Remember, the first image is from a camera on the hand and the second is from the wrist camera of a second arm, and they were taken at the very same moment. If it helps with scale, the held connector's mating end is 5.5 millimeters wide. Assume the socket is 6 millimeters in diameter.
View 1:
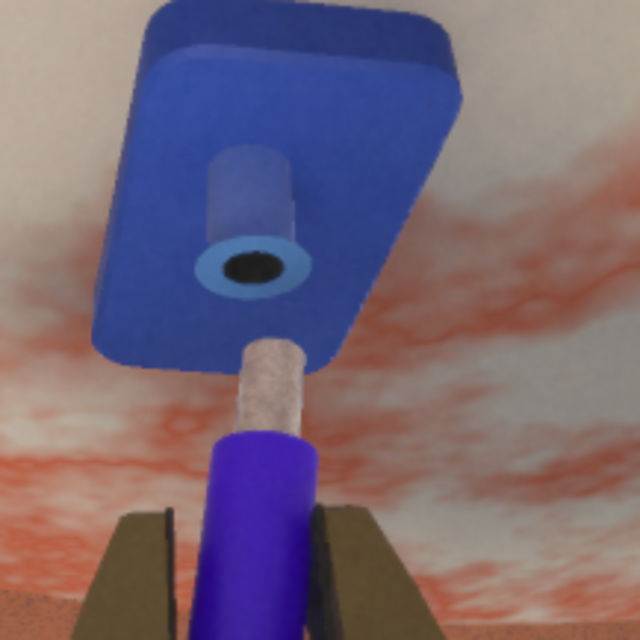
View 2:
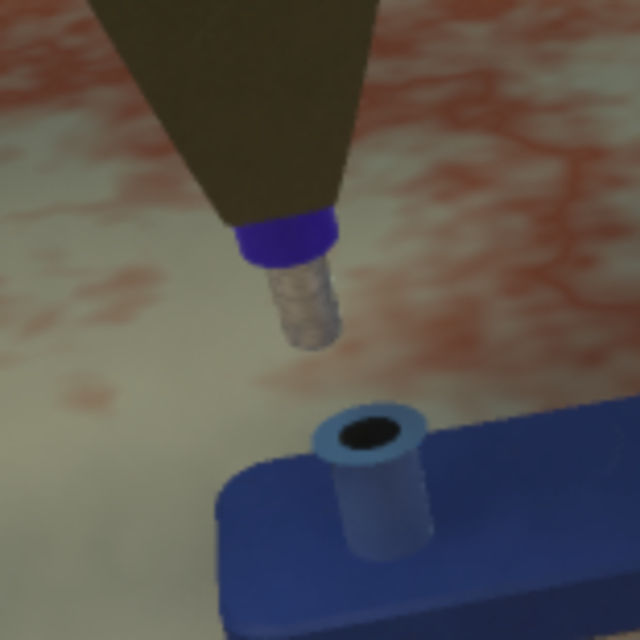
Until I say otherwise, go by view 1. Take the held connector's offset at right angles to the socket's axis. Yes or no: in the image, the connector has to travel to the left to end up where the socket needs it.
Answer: Yes

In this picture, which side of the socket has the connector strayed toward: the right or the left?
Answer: It has strayed toward the right.

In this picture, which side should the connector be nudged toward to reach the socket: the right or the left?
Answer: It should be nudged toward the left.

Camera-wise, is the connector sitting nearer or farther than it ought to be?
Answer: nearer

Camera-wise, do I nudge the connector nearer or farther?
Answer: farther

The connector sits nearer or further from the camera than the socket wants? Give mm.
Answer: Nearer, 2.8 mm.

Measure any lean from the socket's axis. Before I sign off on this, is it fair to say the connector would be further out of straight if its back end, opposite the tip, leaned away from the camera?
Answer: No

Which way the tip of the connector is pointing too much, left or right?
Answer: It points too much to the right.
